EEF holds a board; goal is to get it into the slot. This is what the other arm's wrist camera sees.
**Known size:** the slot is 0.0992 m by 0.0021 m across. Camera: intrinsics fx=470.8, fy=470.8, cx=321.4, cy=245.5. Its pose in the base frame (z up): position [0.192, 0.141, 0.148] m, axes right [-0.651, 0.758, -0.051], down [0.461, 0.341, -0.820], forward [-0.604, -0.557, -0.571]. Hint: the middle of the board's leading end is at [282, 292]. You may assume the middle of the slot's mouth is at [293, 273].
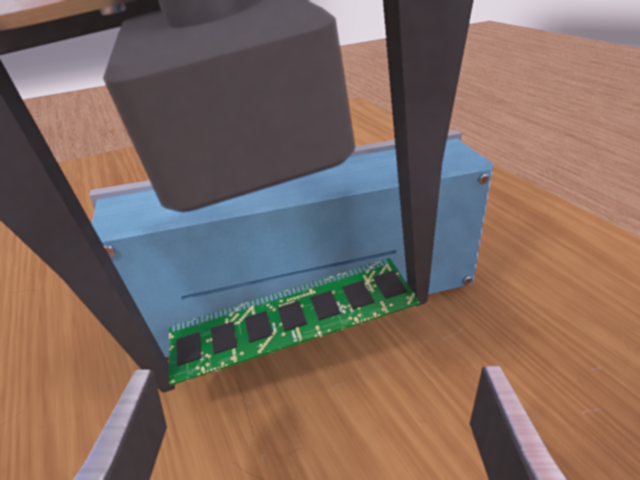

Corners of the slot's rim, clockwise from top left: [185, 295], [392, 250], [392, 254], [186, 299]
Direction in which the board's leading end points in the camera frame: [-0.26, -0.54, 0.80]
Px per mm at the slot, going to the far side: 1.7
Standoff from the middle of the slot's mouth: 9.4 mm
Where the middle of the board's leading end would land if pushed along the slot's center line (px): [278, 279]
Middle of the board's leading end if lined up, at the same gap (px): [298, 286]
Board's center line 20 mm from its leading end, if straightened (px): [293, 323]
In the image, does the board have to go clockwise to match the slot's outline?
Yes.
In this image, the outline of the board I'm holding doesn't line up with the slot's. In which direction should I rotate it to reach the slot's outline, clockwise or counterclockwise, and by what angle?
Clockwise, 7°.
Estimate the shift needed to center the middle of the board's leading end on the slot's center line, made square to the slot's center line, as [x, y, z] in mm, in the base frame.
[-6.0, 3.9, 1.1]
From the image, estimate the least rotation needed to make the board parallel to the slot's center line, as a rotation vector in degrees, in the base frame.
[0, 0, 1]
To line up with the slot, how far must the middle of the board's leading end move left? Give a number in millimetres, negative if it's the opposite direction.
-7.3
